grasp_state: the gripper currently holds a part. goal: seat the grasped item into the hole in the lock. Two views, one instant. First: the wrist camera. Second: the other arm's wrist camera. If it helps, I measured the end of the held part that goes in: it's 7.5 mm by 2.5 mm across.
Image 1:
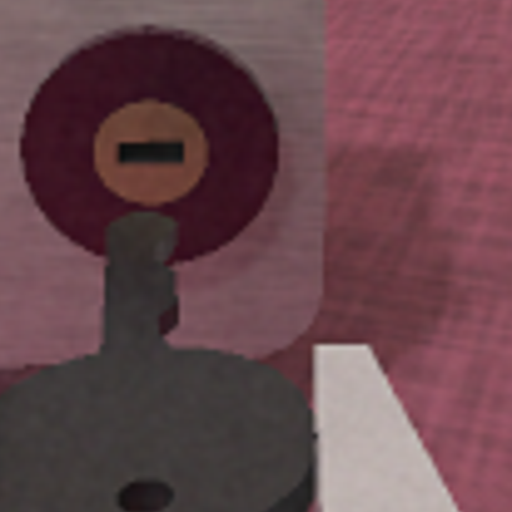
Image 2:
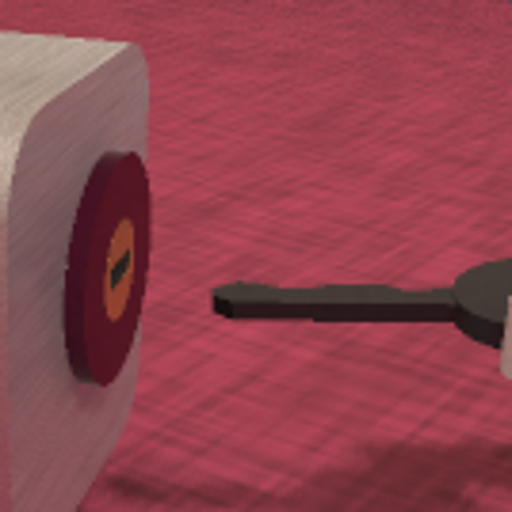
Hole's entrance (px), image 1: [150, 153]
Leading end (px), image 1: [143, 222]
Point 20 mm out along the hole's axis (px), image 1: [136, 235]
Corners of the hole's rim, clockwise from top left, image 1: [115, 141], [184, 140], [185, 164], [117, 165]
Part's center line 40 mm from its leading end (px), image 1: [144, 426]
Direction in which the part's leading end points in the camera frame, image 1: [-0.14, -0.19, 0.97]
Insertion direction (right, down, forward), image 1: [-0.05, -0.28, 0.96]
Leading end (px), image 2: [212, 299]
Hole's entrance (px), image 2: [120, 269]
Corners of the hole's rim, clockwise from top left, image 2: [129, 247], [128, 269], [110, 291], [111, 268]
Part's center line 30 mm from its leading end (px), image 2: [447, 302]
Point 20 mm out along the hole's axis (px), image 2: [271, 288]
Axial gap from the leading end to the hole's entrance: 12.4 mm
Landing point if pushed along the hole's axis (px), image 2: [119, 287]
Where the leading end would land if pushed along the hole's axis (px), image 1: [151, 172]

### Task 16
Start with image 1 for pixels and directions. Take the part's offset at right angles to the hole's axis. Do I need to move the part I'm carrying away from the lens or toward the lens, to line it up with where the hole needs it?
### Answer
I need to move it toward the lens.

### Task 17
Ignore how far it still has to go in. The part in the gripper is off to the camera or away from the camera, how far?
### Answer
Away from the camera, 2.5 mm.

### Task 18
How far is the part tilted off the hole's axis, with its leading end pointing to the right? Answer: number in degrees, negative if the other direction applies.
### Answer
-4

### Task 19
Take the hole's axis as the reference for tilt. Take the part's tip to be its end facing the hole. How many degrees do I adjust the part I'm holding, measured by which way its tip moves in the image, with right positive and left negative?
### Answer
4°

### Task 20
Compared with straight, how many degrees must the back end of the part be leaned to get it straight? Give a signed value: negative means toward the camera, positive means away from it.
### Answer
+6°

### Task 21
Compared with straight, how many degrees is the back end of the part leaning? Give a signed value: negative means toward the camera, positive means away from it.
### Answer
-6°

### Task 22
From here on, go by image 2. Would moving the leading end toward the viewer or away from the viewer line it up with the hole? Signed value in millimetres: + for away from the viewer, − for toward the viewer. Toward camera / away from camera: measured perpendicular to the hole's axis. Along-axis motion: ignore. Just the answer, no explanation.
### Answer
-1.1
